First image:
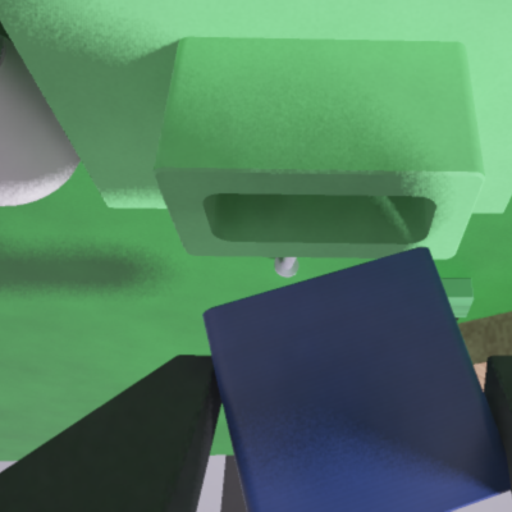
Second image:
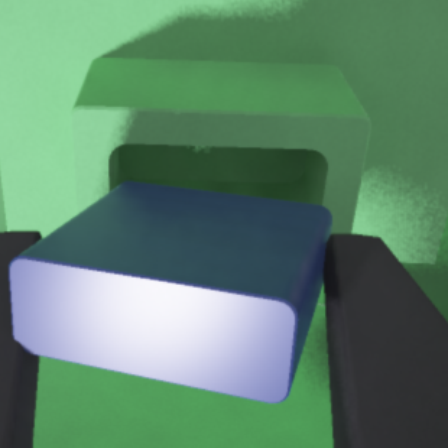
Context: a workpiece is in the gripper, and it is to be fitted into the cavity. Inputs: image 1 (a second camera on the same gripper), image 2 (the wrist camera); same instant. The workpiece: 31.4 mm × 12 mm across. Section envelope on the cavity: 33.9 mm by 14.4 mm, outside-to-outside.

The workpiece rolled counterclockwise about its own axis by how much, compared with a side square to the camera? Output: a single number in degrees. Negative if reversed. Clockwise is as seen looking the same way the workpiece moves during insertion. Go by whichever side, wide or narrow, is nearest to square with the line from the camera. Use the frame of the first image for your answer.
-3.5
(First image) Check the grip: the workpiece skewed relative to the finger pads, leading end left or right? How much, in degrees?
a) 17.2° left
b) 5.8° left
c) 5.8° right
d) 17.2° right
a
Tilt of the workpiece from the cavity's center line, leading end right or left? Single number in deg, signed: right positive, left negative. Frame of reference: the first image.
-17.7
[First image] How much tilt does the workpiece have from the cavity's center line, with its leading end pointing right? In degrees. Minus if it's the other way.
-17.7
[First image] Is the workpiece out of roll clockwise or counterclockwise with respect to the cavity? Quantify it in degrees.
1.4° counterclockwise
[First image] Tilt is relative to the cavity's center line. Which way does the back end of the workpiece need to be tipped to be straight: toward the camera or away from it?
The back end needs to be tipped toward the camera.
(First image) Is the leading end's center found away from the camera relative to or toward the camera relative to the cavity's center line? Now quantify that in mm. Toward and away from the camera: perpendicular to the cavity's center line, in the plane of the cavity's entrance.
1 mm toward
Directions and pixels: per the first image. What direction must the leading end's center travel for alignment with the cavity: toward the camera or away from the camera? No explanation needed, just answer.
away
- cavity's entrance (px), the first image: (320, 220)
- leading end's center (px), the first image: (318, 287)
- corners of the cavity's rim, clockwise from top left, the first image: (198, 193), (439, 196), (425, 244), (214, 241)
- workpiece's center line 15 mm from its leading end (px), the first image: (350, 394)
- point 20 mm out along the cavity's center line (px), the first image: (316, 350)
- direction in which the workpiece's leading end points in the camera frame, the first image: [-0.29, -0.89, 0.35]
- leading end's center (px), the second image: (219, 231)
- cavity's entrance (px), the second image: (216, 188)
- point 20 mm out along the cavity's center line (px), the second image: (222, 257)
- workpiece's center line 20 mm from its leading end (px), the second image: (176, 287)
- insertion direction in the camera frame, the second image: [0.01, -0.52, 0.85]
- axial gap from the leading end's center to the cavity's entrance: 11 mm
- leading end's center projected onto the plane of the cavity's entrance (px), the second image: (216, 195)
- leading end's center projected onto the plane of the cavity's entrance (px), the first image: (319, 216)
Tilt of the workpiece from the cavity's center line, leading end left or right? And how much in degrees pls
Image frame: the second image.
16.2° right
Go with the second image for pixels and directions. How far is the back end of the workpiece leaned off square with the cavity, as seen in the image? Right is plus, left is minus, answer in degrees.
-16.2°
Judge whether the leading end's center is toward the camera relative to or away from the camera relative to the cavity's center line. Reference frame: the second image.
away
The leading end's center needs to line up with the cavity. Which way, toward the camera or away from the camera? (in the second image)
toward
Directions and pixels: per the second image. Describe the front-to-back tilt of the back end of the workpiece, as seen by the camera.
Leaning toward the camera
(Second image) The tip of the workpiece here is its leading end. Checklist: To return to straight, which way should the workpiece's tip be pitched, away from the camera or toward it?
The tip should be pitched 12.0° toward the camera.
